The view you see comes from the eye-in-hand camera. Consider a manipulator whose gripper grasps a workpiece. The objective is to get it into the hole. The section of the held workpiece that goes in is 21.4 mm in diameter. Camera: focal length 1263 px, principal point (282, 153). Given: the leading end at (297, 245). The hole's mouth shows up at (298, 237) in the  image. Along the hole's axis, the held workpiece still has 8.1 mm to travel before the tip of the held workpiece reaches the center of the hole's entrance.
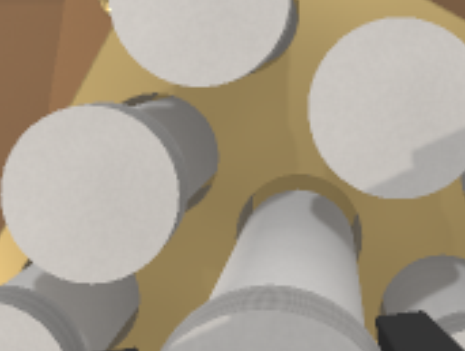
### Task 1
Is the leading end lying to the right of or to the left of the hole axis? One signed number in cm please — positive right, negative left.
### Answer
0.00
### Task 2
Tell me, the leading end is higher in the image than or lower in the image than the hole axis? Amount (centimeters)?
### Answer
0.04 cm lower
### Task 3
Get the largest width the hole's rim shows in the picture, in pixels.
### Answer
126
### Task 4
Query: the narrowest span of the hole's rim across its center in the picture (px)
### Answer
124
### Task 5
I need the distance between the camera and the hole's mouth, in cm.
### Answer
25.0 cm
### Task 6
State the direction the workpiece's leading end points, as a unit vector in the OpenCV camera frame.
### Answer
[0.04, -0.08, 1.00]
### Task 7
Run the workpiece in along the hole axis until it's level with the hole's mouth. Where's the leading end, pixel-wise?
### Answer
(298, 238)
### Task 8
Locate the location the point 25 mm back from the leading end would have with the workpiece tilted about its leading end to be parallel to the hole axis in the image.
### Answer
(294, 267)
